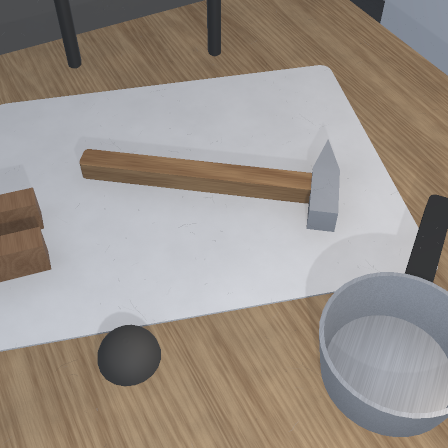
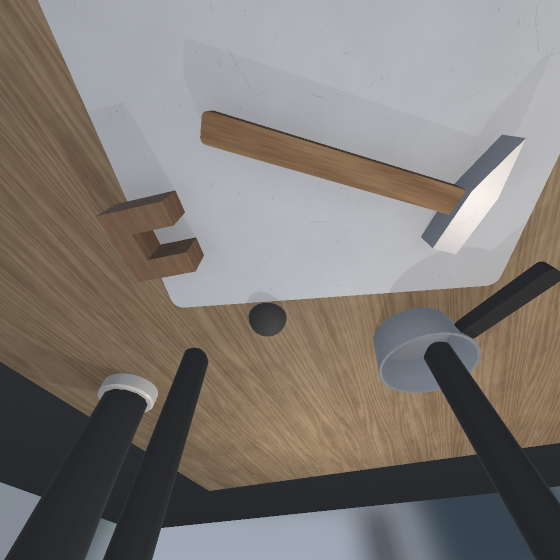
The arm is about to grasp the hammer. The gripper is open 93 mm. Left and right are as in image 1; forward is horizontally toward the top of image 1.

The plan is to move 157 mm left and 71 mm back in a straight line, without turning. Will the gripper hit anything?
No
